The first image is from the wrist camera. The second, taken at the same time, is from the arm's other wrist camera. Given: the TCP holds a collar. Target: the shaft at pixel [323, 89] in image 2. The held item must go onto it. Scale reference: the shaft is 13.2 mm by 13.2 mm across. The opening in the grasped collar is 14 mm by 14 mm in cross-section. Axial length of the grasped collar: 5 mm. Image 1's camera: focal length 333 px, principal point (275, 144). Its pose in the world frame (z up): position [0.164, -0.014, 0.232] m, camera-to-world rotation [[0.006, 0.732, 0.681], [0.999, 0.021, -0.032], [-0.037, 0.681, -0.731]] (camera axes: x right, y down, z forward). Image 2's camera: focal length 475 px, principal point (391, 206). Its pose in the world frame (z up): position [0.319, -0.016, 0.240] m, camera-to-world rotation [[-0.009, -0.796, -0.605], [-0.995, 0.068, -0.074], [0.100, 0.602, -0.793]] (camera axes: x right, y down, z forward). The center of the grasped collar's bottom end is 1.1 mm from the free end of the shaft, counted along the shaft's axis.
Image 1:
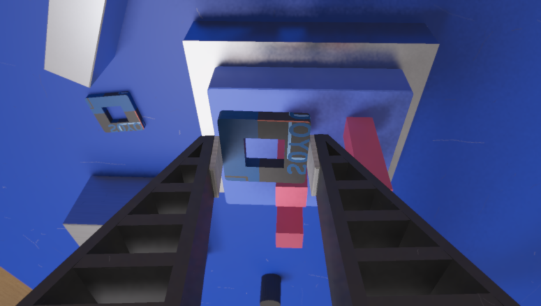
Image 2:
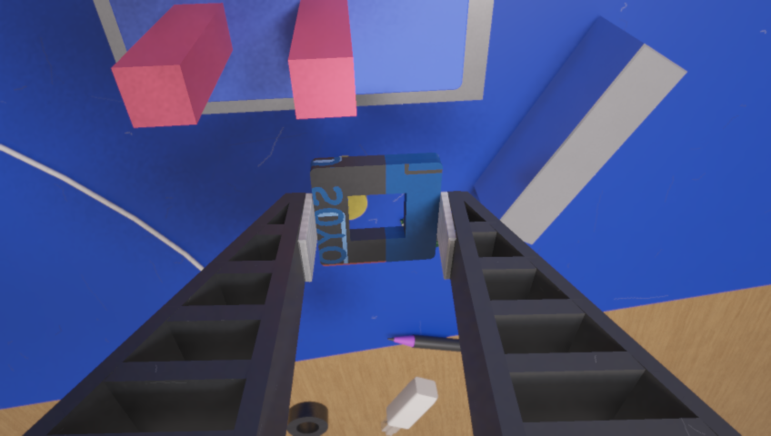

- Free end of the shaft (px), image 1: (291, 197)
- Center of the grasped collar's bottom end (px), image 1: (265, 144)
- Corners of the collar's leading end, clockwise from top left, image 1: (219, 109), (310, 112), (304, 174), (227, 171)
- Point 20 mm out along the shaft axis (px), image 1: (291, 238)
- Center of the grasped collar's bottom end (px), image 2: (376, 206)
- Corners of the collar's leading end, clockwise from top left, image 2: (310, 157), (439, 151), (431, 247), (320, 254)
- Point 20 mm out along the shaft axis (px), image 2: (322, 134)
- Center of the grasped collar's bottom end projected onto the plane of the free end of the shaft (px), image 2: (375, 203)
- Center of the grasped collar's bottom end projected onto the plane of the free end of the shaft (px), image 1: (265, 142)
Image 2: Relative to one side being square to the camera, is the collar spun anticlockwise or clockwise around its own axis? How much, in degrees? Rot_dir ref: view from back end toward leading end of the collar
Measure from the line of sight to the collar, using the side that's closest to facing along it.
Clockwise, 5°
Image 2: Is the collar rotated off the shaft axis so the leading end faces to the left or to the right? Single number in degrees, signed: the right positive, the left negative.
0
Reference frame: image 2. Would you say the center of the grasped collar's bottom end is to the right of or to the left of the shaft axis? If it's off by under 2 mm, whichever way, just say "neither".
Right
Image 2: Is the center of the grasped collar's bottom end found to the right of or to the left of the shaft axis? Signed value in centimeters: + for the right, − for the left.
1.03
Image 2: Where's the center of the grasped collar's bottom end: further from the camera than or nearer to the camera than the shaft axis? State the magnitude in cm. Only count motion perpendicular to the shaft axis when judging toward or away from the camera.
Further, 3.14 cm
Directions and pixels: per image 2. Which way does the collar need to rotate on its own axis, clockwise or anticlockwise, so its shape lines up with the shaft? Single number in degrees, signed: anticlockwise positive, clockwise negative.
1
